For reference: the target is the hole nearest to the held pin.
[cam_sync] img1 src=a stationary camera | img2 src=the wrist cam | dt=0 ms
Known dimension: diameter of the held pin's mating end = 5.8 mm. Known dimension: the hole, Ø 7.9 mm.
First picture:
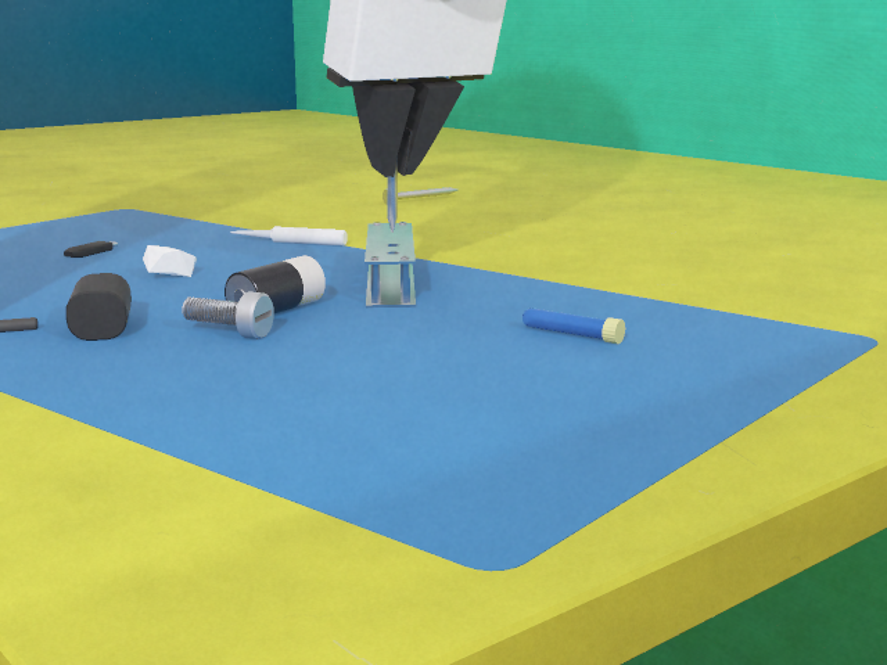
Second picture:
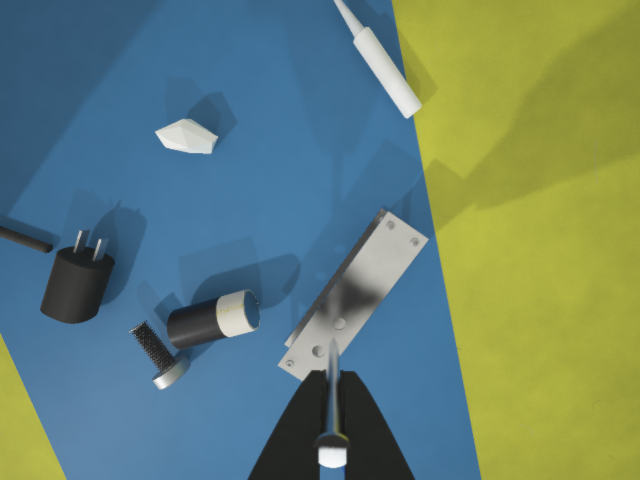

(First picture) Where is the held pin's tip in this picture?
[392, 232]
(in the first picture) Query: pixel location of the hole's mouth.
[392, 245]
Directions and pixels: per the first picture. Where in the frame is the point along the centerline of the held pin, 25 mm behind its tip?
[392, 188]
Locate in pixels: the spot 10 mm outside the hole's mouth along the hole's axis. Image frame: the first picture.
[392, 227]
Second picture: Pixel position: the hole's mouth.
[339, 323]
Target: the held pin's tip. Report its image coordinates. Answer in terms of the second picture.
[333, 337]
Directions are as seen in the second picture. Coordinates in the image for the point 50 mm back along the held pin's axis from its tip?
[332, 406]
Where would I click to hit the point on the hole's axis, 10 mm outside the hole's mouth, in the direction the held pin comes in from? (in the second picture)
[339, 332]
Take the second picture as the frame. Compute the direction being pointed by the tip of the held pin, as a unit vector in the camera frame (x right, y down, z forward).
[0.04, -0.20, 0.98]
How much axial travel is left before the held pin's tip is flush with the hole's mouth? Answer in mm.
8 mm
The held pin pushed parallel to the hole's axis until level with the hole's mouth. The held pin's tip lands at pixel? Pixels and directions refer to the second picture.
[333, 330]
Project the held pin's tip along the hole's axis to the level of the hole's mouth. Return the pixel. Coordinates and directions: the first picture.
[392, 247]
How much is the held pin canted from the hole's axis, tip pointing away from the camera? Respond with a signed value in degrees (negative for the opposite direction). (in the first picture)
1
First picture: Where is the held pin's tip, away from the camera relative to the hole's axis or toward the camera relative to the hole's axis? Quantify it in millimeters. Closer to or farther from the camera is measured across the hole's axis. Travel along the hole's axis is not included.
Toward, 5 mm
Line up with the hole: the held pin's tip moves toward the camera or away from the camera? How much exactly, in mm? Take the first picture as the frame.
Away, 5 mm
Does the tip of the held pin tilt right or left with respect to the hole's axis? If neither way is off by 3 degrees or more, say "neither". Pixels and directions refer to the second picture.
neither
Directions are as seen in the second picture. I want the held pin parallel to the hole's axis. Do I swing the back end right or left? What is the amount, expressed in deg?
0 degrees
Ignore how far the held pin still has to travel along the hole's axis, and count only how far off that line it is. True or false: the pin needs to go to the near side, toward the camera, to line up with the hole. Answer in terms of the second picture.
True
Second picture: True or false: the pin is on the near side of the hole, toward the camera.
False
